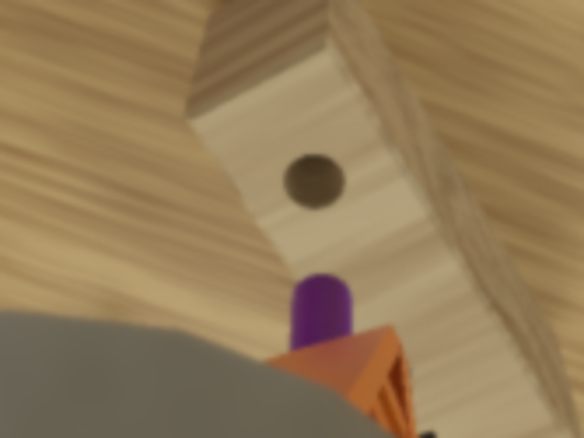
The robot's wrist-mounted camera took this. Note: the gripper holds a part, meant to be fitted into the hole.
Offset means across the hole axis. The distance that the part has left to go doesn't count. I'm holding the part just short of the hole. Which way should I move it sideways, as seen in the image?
Left.
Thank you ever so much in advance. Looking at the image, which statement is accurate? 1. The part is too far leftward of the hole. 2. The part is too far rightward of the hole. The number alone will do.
2
